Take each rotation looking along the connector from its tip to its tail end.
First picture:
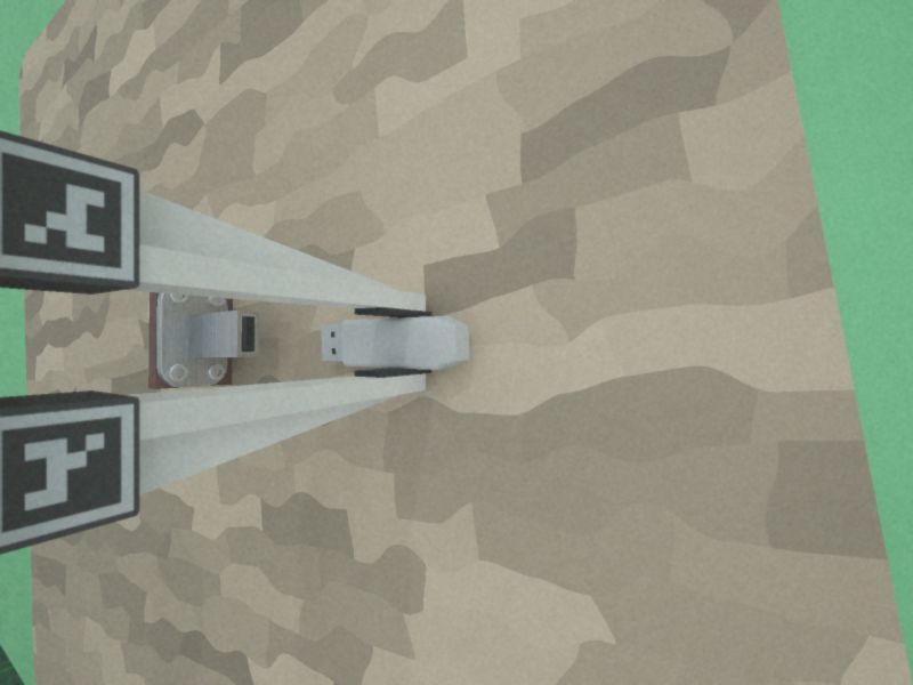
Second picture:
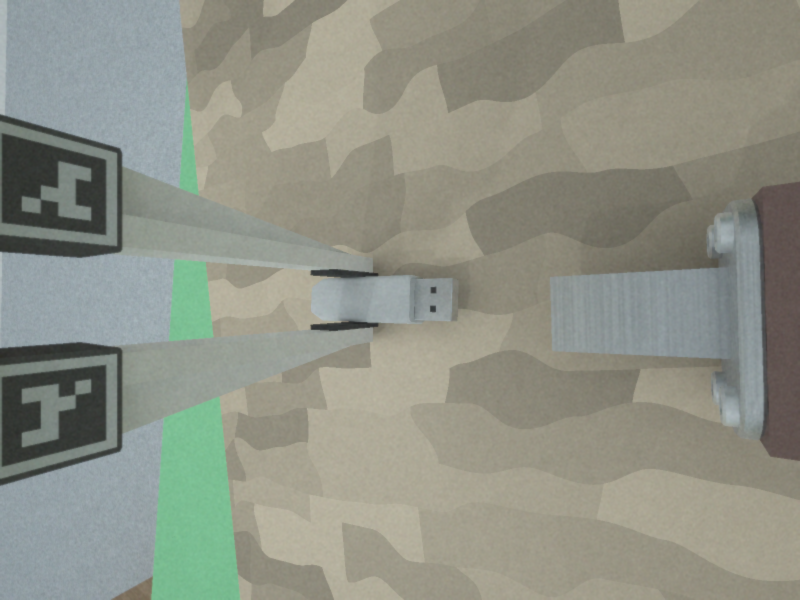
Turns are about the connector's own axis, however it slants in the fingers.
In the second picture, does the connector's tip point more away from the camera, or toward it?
toward
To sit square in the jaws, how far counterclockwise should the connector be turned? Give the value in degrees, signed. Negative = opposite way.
+3
